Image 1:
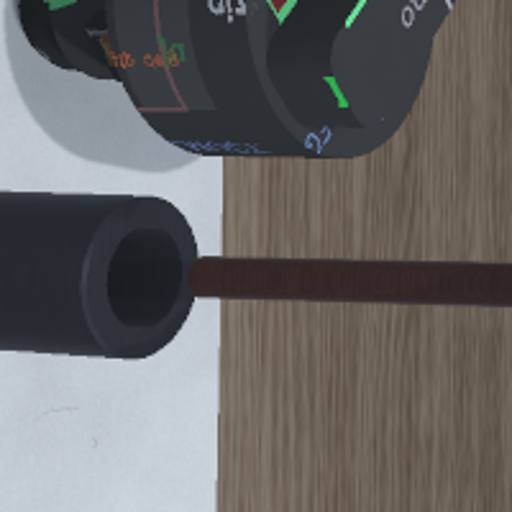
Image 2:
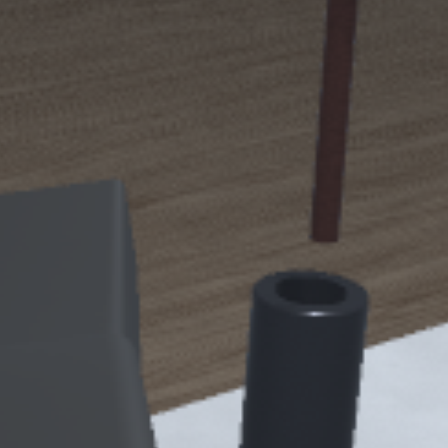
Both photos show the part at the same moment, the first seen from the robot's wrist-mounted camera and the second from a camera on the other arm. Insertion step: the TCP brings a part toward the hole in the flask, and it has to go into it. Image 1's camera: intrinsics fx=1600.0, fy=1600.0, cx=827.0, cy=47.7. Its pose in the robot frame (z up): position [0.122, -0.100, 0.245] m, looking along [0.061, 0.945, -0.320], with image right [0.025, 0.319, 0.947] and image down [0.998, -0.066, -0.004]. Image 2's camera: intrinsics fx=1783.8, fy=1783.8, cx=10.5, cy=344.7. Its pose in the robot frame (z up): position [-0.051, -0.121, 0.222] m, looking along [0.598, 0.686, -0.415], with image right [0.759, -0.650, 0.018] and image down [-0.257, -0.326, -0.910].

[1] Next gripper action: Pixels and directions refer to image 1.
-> It's lined up and straight, so guide it straight in.
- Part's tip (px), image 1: [202, 277]
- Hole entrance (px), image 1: [145, 277]
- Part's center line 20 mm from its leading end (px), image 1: [357, 281]
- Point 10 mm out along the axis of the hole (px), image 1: [217, 281]
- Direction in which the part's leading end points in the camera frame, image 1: [-0.95, 0.02, 0.32]
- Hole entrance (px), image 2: [310, 291]
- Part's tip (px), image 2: [324, 238]
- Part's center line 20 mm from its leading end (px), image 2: [333, 114]
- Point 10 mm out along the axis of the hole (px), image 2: [316, 232]
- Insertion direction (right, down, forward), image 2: [-0.02, 0.91, 0.42]
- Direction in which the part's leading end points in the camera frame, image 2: [0.00, 0.91, 0.42]
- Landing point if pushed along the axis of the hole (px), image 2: [318, 296]
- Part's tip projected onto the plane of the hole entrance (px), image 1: [130, 273]
